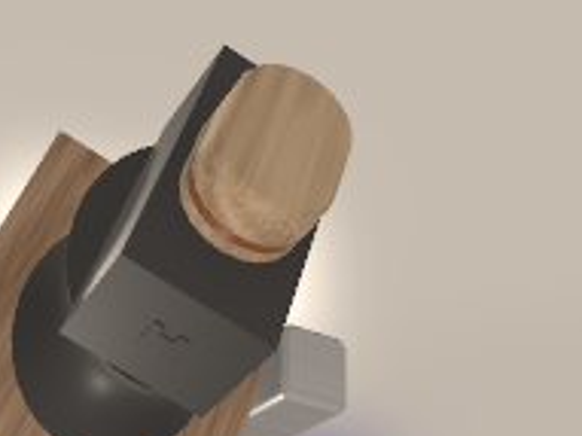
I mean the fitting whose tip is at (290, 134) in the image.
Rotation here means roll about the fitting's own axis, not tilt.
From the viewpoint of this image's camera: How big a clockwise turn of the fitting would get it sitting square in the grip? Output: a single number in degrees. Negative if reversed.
-19
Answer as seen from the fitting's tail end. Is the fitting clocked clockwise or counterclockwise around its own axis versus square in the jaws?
counterclockwise
